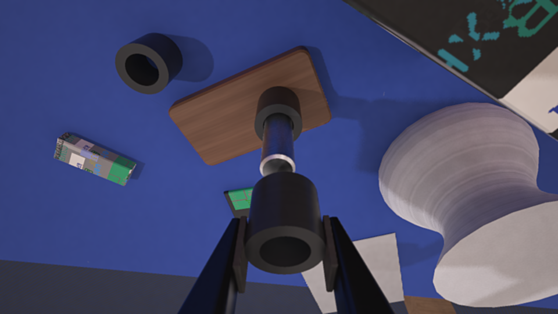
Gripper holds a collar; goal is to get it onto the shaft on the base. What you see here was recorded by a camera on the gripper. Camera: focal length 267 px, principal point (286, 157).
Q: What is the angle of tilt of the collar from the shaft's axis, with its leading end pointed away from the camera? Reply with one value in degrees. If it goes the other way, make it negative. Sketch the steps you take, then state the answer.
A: If it were straight, the collar would be seen about 44° from end-on
It's seen about 45° from end-on
Its rear end leans 45 - 44 = 1° away from the camera, so its leading end points towards the camera
=> -1

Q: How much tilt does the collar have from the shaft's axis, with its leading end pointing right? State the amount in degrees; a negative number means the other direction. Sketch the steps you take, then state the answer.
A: Leading end at (284, 196)
20 mm back along its center line: (285, 251)
If it were straight, that would be at (285, 251)
The difference has a component of 0.2 px left
At about 3.9 px/mm, that's 0.2 / 3.9 = 0.1 mm
Its rear end leans asin(0.1 / 20) = 0° that way
=> 0

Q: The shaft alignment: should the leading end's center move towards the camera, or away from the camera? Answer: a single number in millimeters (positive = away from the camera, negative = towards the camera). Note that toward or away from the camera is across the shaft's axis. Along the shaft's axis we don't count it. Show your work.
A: Leading end at (284, 196), shaft at (277, 170)
Gap along the axis ≈ 9.5 mm
Pushed straight on, it lands at (284, 176)
Its miss has a component of 6.4 px away from the camera
Scale that way ≈ 2.27 px/mm
Offset = 6.4 / 2.27 = 2.8 mm
=> -2.8

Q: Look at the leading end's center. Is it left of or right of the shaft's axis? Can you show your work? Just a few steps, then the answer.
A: Leading end at (284, 196), shaft at (277, 170)
Gap along the axis ≈ 9.5 mm
Pushed straight on, it lands at (284, 176)
Its miss has a component of 6.8 px right
Scale that way ≈ 2.92 px/mm
Offset = 6.8 / 2.92 = 2.3 mm
=> Right
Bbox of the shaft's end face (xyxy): [262, 158, 292, 182]
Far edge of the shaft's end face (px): (277, 182)
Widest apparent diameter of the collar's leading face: 66 px
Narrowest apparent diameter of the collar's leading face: 47 px
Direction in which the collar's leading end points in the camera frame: [-0.01, -0.59, 0.80]
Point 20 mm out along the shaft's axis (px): (276, 215)
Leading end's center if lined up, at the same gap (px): (277, 189)
